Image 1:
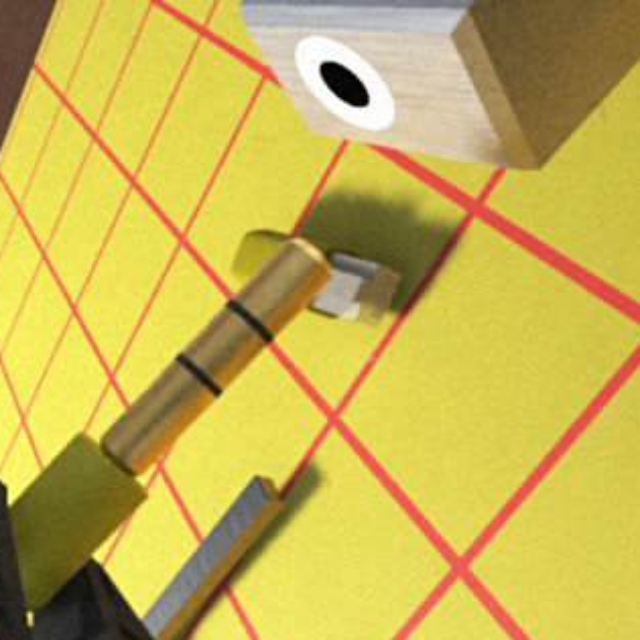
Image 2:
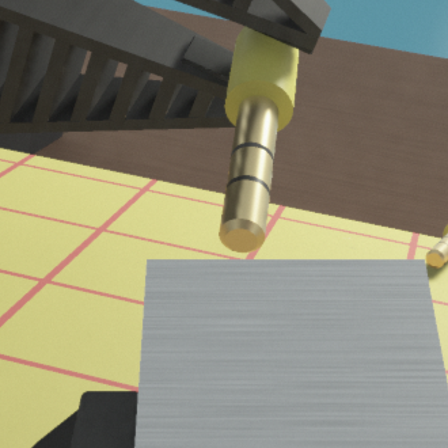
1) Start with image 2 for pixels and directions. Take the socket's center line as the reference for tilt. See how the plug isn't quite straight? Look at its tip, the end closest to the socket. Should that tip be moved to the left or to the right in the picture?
Right
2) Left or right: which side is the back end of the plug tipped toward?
Right
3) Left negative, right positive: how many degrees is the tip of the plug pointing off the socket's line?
-6°
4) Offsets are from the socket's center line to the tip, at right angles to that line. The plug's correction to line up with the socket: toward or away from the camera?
Toward
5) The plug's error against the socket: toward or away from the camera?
Away
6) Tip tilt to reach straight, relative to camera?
3° away from the camera.
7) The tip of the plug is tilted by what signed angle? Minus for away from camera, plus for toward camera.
+3°
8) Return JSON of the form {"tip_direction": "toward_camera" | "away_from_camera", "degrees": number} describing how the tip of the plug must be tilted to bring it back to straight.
{"tip_direction": "away_from_camera", "degrees": 3}
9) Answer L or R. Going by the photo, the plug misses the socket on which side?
L
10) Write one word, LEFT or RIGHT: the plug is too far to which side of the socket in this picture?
LEFT
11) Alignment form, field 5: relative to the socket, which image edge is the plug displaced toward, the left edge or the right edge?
Left edge
